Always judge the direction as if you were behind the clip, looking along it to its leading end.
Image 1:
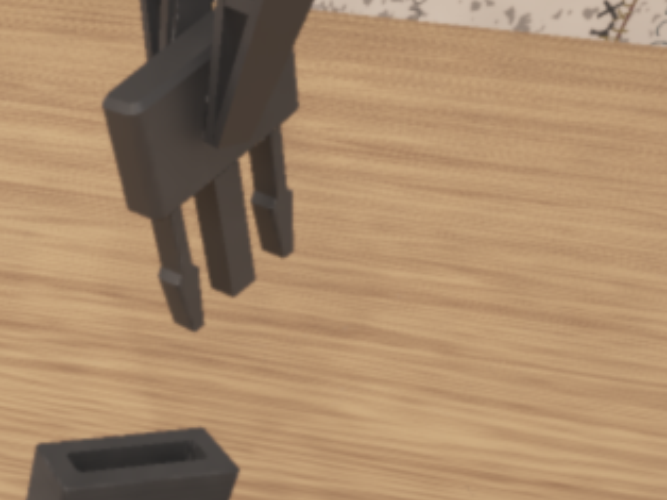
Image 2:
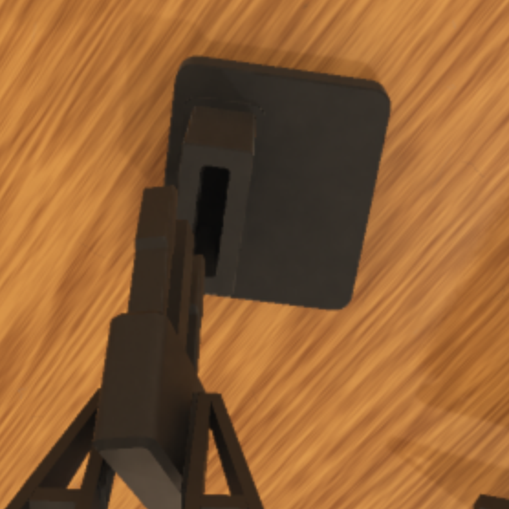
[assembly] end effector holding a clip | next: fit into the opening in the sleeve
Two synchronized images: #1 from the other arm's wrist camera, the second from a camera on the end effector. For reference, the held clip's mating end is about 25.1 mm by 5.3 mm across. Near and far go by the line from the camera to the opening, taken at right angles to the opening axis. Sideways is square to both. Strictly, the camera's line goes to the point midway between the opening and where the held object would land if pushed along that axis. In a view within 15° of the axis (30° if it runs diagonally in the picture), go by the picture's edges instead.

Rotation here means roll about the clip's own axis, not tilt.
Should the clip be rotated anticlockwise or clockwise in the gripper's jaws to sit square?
clockwise

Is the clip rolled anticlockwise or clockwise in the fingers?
anticlockwise

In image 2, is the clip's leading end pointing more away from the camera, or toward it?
away
